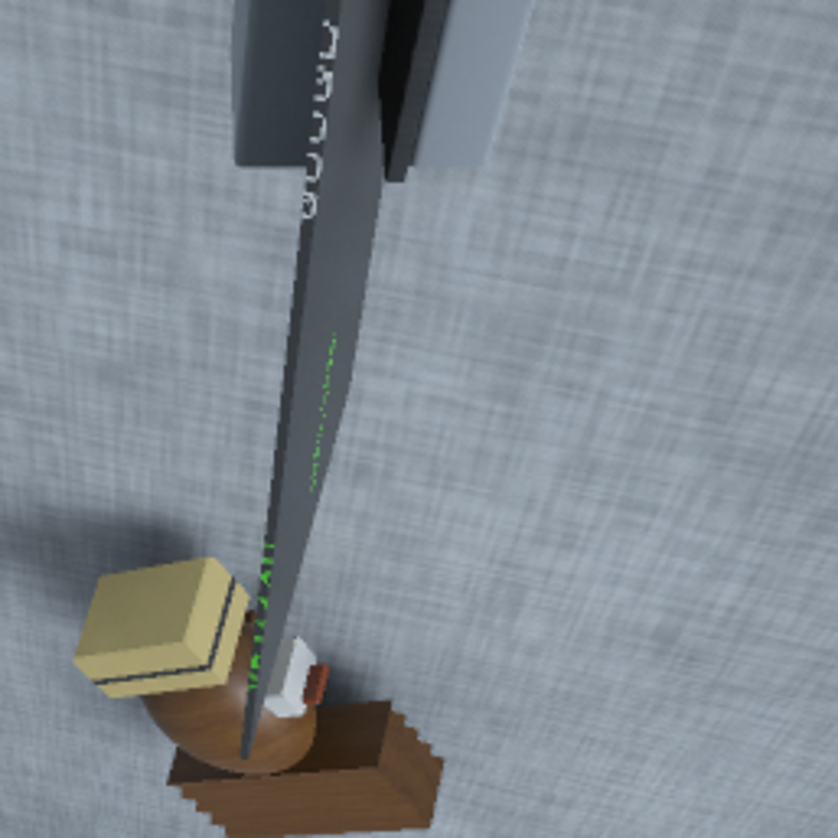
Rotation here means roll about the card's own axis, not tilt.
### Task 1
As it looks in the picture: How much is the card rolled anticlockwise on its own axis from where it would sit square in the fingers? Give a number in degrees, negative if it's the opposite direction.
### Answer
-15
